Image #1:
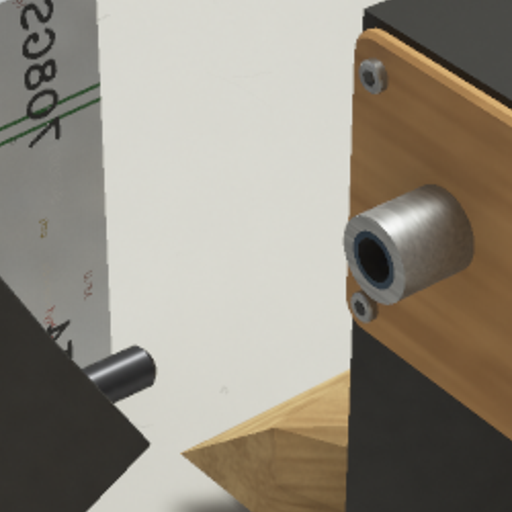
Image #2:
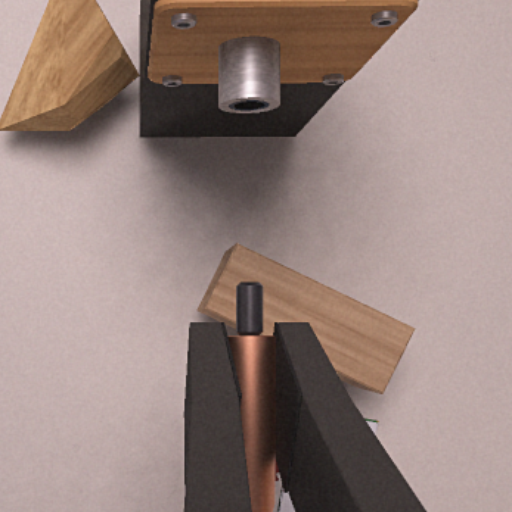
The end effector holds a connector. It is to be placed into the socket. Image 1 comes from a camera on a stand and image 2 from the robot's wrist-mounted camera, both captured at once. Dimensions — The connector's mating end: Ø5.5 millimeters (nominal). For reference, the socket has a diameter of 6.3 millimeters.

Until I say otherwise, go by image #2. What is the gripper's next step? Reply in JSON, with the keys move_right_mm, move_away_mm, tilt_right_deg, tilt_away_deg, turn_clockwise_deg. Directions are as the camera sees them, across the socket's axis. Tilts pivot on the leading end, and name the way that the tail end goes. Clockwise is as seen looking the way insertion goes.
{"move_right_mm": -0.1, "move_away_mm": 0.4, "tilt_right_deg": 0, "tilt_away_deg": 0, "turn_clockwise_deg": 0}
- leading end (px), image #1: (147, 363)
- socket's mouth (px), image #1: (373, 260)
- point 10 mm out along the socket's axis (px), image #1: (313, 288)
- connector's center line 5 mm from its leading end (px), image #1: (113, 378)
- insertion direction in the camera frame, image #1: [0.78, -0.37, 0.50]
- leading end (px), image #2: (249, 282)
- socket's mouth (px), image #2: (249, 105)
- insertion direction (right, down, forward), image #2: [0.00, -1.00, -0.01]
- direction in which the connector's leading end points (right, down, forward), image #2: [0.00, -1.00, -0.01]
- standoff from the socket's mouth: 36.2 mm
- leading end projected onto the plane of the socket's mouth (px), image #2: (249, 105)
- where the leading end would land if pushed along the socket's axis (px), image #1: (374, 258)
